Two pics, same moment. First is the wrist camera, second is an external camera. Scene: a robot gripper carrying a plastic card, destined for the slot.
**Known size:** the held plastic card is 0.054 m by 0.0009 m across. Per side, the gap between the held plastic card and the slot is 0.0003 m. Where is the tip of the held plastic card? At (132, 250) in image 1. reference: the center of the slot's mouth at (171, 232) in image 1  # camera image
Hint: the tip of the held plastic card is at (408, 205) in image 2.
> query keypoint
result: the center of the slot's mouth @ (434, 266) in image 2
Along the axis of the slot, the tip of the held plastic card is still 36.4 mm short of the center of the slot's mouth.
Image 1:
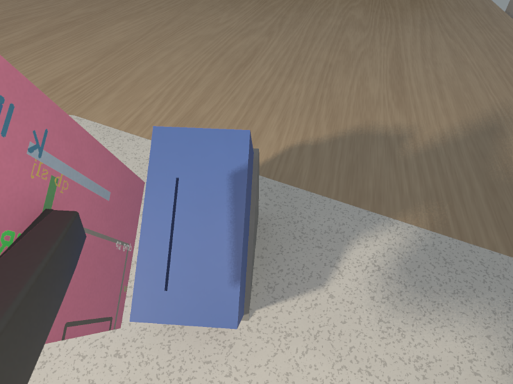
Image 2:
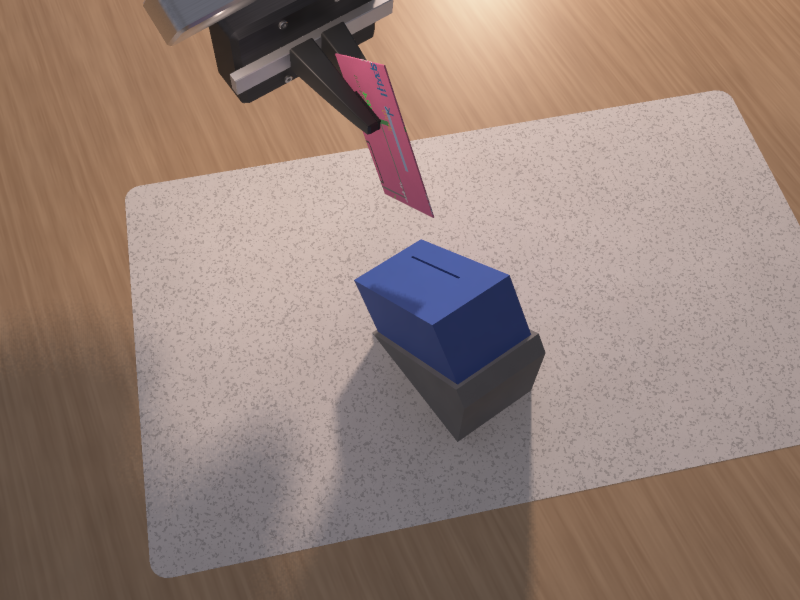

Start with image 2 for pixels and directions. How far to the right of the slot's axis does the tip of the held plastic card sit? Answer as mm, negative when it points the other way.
-0.4
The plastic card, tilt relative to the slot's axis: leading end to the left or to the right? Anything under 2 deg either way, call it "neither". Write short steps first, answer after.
Leading end at (408, 205)
50 mm back along its center line: (380, 123)
If it were straight, that would be at (375, 123)
The difference has a component of 5.2 px to the right
At about 1.89 px/mm, that's 5.2 / 1.89 = 2.8 mm
Its tail end leans asin(2.8 / 50) = 3° that way, so its leading end points to the left
Answer: Left
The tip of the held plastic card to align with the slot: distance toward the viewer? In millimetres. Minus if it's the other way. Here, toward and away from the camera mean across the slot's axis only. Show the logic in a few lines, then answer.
Image 2: leading end at (408, 205), slot at (434, 266)
Image 1: leading end at (132, 250), slot at (171, 232)
Let g be the gap along the axis, d the offset away from image 2's camera, and s the offset to the right in image 2
s ≈ -0.4 mm
In image 2 it looks 37.3 mm out along the axis: 0.91 g + 0.42 d = 37.3
In image 1 it looks 10.0 mm across the axis (down is positive): 0.98 d - 0.2 s = 10.0
Solving: g = 36.3 mm, d = 10.1 mm
Answer: 10.1
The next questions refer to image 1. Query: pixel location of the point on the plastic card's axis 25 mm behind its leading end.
(100, 240)
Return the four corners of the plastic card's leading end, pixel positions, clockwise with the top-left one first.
(142, 185), (144, 185), (121, 324), (119, 323)
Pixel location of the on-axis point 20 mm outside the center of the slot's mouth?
(158, 229)
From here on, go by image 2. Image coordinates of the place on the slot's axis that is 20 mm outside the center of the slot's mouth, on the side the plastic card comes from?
(422, 236)
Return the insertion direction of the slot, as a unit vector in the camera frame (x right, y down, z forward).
[0.37, 0.82, 0.45]
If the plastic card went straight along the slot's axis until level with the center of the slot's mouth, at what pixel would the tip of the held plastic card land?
(431, 260)
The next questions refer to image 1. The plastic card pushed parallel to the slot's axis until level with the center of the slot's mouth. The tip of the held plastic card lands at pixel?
(162, 252)
